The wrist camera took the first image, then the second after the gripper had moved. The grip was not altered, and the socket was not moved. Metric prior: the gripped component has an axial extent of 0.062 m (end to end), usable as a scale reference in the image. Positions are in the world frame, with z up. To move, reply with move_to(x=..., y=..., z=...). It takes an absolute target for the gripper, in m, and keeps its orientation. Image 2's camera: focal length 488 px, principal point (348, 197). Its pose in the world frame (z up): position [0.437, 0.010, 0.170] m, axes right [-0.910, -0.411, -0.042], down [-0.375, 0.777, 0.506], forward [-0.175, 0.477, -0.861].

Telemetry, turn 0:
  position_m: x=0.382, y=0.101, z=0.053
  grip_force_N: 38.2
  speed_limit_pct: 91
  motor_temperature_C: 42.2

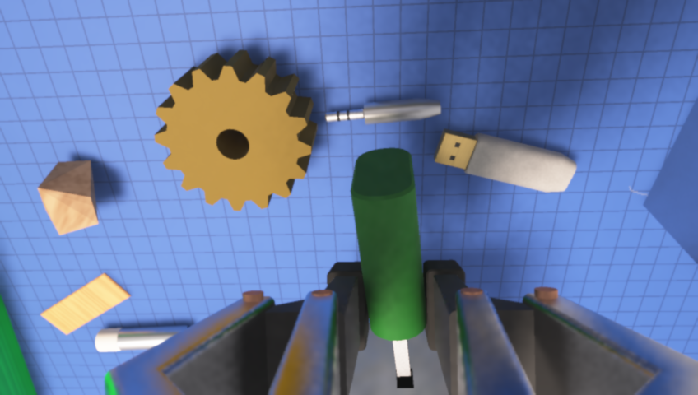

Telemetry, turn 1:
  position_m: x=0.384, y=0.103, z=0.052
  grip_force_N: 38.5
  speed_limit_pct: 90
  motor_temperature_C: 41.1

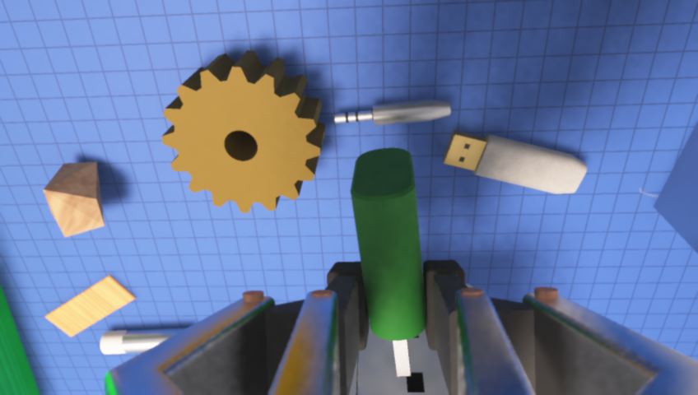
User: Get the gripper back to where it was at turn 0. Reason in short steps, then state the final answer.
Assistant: Now at x=0.384, y=0.103, z=0.052
Move by x=-0.002, y=-0.002, z=0.001
x: 0.384 - 0.002 = 0.382
y: 0.103 - 0.002 = 0.101
z: 0.052 + 0.001 = 0.053
Answer: move_to(x=0.382, y=0.101, z=0.053)

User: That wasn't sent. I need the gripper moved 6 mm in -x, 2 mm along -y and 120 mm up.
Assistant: move_to(x=0.378, y=0.101, z=0.172)
